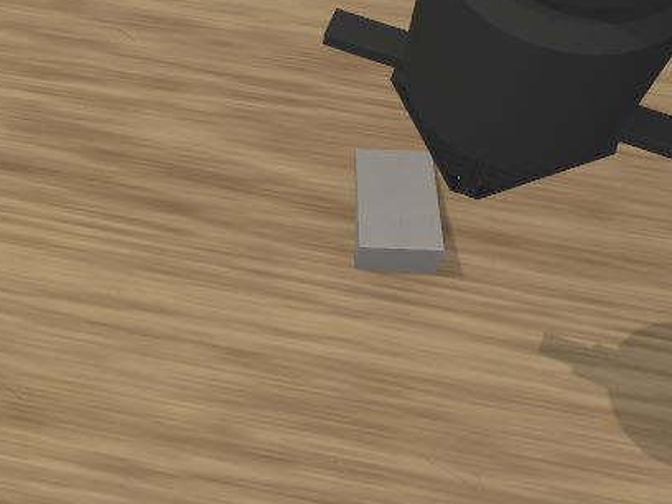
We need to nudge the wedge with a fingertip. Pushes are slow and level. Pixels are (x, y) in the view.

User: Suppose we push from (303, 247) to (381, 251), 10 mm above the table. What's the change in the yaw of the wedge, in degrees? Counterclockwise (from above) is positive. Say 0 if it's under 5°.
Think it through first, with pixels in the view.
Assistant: In the view, it goes mostly right.
The center of mass is at (396, 218).
The push's line passes below the center of mass.
Pushing right, below the center of mass, turns it counterclockwise.
Answer: 28
